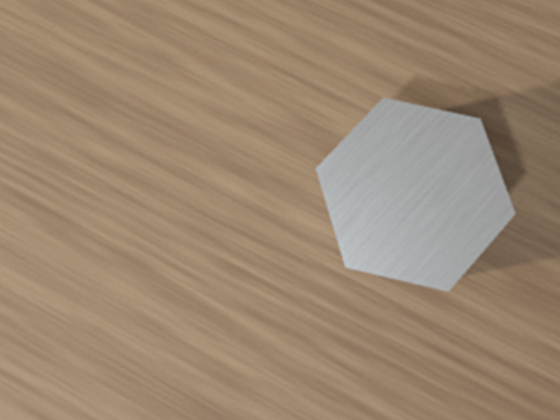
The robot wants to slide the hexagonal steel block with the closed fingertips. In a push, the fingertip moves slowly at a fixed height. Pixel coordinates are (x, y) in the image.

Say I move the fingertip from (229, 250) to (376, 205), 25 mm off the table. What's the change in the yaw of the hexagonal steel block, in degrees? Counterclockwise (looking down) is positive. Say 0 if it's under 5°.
0

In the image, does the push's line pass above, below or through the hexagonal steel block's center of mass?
Through it

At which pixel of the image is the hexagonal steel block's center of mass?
(407, 196)

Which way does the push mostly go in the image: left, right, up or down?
right
